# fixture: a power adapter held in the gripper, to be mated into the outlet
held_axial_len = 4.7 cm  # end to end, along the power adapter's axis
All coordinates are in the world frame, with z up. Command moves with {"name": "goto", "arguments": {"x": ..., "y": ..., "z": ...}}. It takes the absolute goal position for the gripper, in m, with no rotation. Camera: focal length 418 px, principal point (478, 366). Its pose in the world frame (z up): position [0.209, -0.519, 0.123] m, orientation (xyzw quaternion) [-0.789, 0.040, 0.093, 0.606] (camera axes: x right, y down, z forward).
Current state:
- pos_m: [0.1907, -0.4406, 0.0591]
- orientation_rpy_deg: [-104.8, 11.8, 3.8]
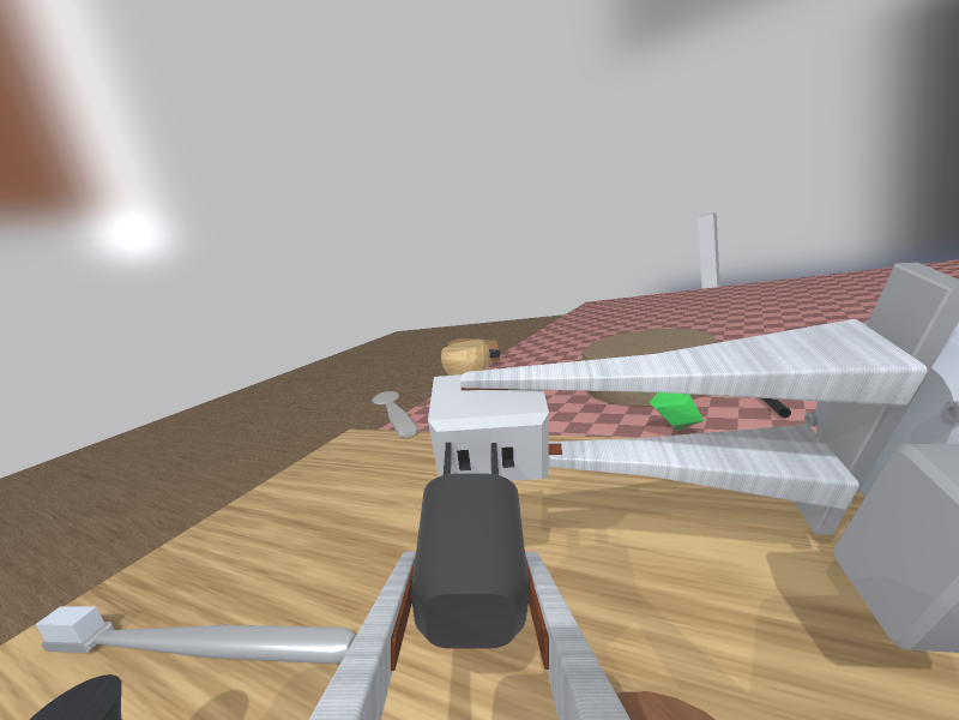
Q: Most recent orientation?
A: [-104.8, 11.8, 3.8]
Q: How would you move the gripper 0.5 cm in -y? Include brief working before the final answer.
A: Now at [0.1907, -0.4406, 0.0591]
Move by [0.0000, -0.0050, 0.0000]
x: 0.1907 + 0.0000 = 0.1907
y: -0.4406 - 0.0050 = -0.4456
z: 0.0591 + 0.0000 = 0.0591
So: {"name": "goto", "arguments": {"x": 0.1907, "y": -0.4456, "z": 0.0591}}
